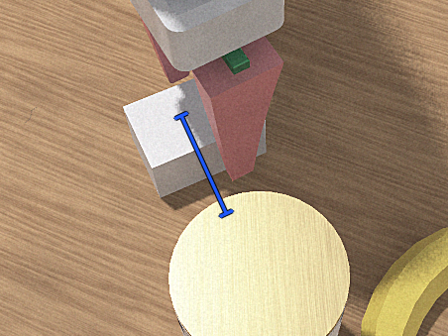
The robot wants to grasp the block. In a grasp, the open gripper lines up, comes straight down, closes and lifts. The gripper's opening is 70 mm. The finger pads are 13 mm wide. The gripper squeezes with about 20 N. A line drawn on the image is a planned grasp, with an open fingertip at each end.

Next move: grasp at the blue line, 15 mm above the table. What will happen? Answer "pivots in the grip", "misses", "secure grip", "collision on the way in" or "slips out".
collision on the way in
